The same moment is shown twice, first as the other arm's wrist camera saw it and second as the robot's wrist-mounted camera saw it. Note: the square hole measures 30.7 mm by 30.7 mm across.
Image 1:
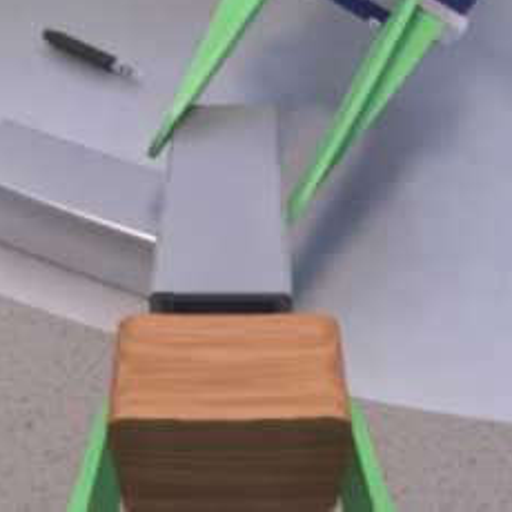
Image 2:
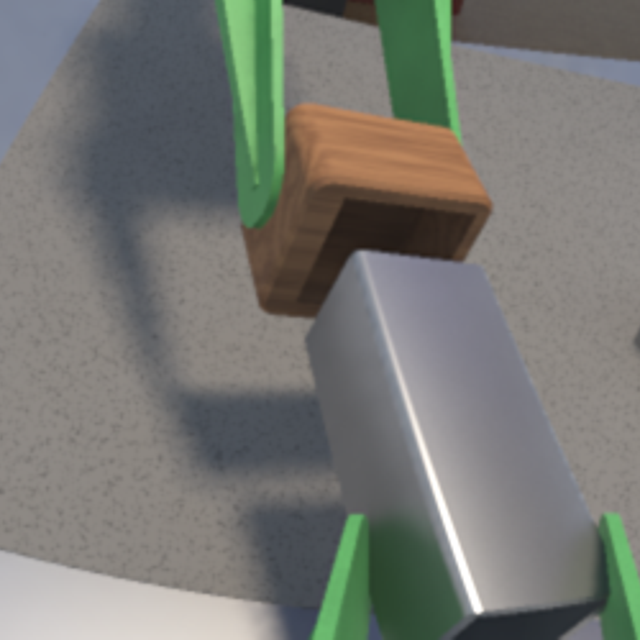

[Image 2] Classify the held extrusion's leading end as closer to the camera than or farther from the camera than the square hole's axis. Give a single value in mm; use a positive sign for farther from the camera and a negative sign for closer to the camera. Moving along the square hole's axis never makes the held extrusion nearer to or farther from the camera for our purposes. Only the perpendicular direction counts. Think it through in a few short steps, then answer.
Image 2: tip at [393, 306], square hole at [385, 259]
Image 1: tip at [221, 339], square hole at [220, 369]
Let g be the gap along the axis, d the offset away from image 2's camera, and s the offset to the right in image 2
s ≈ -2.1 mm
In image 2 it looks 9.7 mm out along the axis: 0.75 g + 0.67 d = 9.7
In image 1 it looks 6.9 mm out along the axis: 0.81 g - 0.48 d + 0.34 s = 6.9
Solving: g = 10.8 mm, d = 2.4 mm
Answer: 2.4

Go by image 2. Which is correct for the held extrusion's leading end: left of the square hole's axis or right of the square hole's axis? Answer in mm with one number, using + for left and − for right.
2.1

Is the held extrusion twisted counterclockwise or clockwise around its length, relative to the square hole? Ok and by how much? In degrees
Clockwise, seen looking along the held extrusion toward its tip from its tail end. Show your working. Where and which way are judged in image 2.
Across its tip, its midline runs from [326, 299] to [456, 312]
Matched to the square hole, that would run from [326, 299] to [456, 311]
So it's rolled about 0°
Answer: 0°

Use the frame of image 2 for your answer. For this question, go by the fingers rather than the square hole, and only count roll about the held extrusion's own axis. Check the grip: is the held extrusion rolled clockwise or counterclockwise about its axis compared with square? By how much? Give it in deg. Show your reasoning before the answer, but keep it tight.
Across its tip, its midline runs from [326, 299] to [456, 312]
Square in the fingers, that would run from [322, 321] to [463, 290]
So it's rolled about 28° clockwise
Answer: 28° clockwise

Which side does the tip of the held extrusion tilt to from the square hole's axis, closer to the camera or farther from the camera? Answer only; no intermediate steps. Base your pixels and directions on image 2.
closer

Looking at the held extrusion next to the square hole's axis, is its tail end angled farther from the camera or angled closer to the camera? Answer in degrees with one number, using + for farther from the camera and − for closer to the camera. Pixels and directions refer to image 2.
2

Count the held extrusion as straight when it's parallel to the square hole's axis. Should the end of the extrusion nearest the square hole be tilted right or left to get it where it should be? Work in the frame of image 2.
left
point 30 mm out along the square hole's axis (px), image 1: [220, 267]
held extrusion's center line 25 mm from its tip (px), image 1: [223, 263]
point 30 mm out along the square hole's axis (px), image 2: [429, 366]
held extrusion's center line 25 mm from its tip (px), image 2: [425, 404]
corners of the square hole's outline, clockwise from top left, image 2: [345, 197], [477, 214], [421, 312], [295, 302]
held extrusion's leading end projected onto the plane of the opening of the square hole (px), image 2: [379, 269]
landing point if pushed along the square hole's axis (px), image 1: [221, 378]
